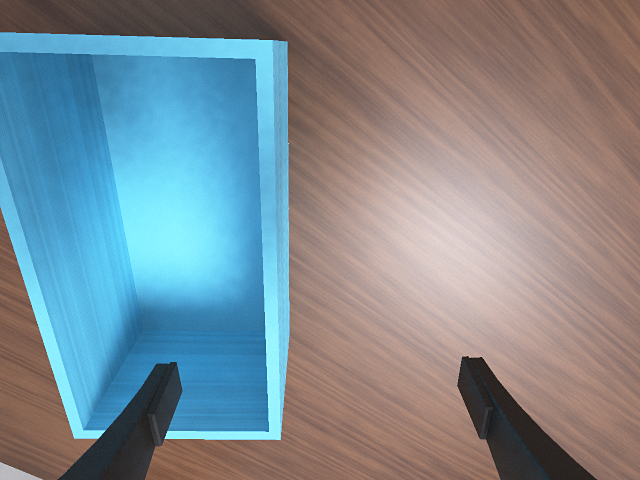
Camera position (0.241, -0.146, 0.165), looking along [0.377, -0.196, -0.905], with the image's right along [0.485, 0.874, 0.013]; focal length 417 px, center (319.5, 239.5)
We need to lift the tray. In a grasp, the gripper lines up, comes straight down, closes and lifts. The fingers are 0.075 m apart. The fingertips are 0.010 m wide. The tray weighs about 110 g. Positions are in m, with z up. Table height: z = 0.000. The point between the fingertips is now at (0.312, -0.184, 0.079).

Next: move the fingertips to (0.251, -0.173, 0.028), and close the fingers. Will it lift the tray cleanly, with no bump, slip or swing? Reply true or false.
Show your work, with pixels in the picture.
Open fingertips: (137, 121) and (372, 117)
Their height above the table: 0.028 m
Way in: clear.
The fingers overlap it by 0.032 m from their tips.
Width at the pads: 0.003 m
Once gripped, the pads press on it head-on.
Weight: about 110 g
Center of mass: (185, 232), 0.054 m horizontally from the middle of where it's gripped
The pads can hold that.
Answer: true

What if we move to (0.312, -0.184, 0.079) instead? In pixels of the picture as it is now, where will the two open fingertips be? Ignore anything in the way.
(179, 378) and (459, 372)

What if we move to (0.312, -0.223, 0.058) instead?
(104, 376) and (330, 372)

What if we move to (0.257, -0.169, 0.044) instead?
(140, 141) and (402, 137)

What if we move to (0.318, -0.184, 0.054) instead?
(213, 334) and (442, 330)
